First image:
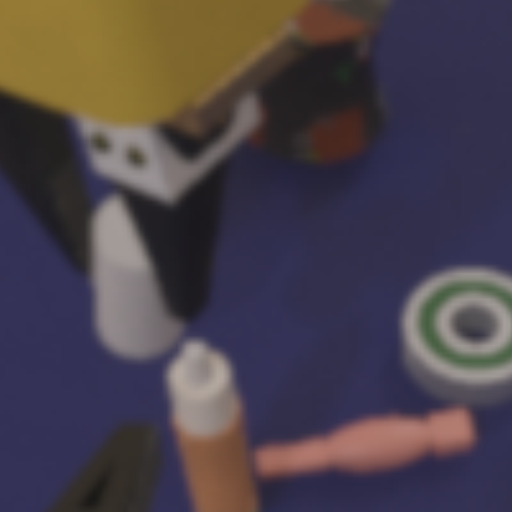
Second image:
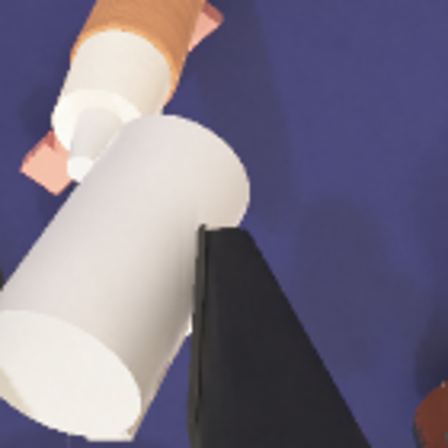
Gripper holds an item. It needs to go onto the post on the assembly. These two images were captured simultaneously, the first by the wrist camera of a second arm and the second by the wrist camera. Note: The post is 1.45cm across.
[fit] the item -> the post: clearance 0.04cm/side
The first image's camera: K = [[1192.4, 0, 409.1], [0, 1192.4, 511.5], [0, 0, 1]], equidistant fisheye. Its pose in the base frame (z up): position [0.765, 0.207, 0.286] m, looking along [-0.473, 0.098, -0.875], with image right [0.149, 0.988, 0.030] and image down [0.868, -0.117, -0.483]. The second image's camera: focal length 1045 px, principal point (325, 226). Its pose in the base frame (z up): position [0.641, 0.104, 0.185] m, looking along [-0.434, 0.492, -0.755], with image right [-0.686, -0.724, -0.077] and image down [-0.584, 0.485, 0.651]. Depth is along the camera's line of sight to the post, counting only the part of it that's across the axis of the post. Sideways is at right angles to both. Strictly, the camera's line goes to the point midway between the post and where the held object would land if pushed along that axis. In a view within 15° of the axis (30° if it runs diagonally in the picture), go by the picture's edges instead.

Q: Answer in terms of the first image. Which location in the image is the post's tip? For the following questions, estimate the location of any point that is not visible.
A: (194, 349)

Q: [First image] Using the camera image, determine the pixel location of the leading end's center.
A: (141, 320)

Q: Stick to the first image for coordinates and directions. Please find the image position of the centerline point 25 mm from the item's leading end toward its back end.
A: (141, 255)

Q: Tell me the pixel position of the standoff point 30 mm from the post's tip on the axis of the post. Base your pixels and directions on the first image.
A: (176, 259)

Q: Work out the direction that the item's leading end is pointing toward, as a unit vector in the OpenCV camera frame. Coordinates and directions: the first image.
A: [-0.20, 0.38, 0.90]

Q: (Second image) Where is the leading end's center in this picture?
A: (179, 175)

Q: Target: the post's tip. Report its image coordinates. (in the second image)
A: (83, 170)

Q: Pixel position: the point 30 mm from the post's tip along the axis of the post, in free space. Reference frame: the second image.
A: (13, 338)

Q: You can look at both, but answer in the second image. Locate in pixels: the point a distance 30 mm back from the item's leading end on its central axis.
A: (74, 345)

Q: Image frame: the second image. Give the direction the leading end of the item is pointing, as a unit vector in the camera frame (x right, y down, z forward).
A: [0.27, -0.64, 0.72]

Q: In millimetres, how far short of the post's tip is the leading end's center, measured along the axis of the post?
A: 3 mm

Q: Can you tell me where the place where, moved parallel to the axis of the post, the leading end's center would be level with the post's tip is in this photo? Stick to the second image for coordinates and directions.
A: (183, 162)

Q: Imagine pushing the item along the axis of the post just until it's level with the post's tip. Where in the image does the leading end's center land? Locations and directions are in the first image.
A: (142, 327)

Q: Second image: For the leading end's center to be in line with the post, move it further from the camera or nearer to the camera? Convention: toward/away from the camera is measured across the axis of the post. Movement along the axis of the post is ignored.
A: Further

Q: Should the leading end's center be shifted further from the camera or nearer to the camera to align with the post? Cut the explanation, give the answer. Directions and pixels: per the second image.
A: Further

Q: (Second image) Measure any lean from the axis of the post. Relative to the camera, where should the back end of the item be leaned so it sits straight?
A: Toward the camera

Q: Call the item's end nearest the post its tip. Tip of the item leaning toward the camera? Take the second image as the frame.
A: Yes

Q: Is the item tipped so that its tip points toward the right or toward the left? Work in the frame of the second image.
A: Its tip points toward the right.

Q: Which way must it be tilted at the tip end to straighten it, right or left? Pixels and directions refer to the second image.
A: left

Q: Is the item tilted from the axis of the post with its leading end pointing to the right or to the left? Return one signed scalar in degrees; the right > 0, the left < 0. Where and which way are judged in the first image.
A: -8

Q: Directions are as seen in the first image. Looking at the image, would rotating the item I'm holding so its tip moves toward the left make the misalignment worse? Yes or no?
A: Yes

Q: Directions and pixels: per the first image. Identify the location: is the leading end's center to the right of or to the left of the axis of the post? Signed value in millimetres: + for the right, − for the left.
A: -10

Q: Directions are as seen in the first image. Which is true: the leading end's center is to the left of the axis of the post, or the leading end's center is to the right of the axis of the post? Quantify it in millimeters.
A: Left, 10 mm
